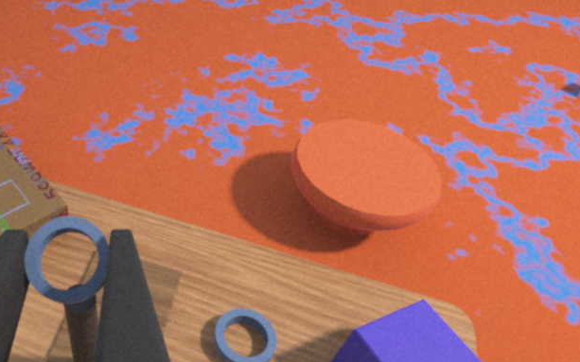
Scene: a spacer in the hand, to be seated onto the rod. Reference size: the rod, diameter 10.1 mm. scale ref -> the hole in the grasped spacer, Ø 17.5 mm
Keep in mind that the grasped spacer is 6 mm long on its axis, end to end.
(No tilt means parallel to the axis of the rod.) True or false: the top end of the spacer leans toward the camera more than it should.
True

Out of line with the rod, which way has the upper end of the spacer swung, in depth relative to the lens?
Toward the lens

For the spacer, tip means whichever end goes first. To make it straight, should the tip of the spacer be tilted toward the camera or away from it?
The tip should be tilted 25.0° toward the camera.

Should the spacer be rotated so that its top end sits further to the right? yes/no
yes

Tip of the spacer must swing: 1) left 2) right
1

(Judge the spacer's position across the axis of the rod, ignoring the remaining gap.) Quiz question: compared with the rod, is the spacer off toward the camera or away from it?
Away from it

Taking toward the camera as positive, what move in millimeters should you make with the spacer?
6 mm

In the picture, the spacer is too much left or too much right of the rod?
Too much left

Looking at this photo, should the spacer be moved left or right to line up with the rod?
It should be moved right.

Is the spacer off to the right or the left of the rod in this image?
The left
